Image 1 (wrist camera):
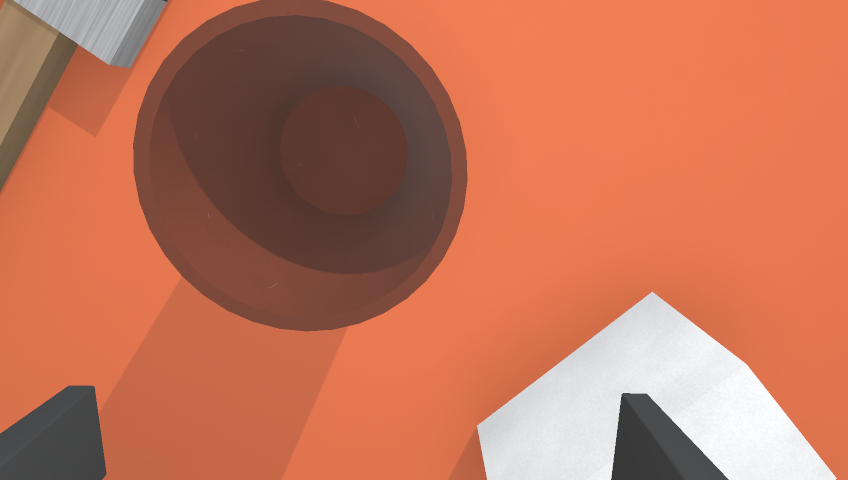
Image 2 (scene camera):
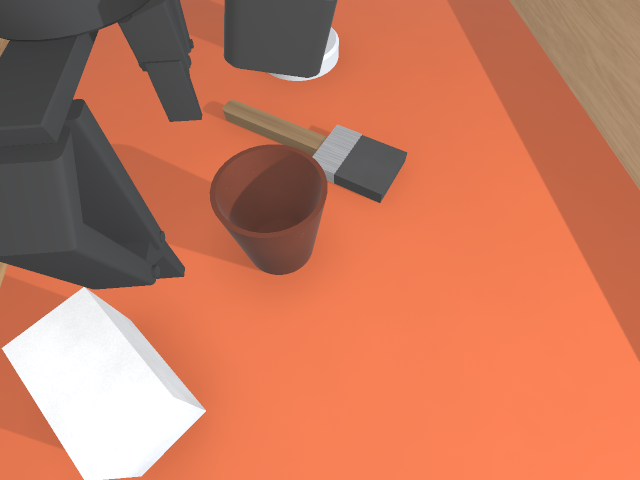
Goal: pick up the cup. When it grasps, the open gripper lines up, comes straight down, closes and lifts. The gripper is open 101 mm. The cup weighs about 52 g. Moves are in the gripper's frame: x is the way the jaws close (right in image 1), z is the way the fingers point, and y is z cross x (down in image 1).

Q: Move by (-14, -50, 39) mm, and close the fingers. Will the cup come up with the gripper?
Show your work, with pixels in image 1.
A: Open fingertips: (111, 154) and (525, 163)
Their height above the table: 62 mm
Way in: clear.
The fingers overlap it by 12 mm from their tips.
Width at the pads: 73 mm
Once gripped, the pads press on it head-on.
Weight: about 52 g
Center of mass: (330, 160), 3 mm horizontally from the middle of where it's gripped
The pads can hold that.
Answer: Yes

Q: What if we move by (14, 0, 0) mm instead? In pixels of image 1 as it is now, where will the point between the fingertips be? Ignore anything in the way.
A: (432, 435)

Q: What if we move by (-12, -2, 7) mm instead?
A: (305, 404)
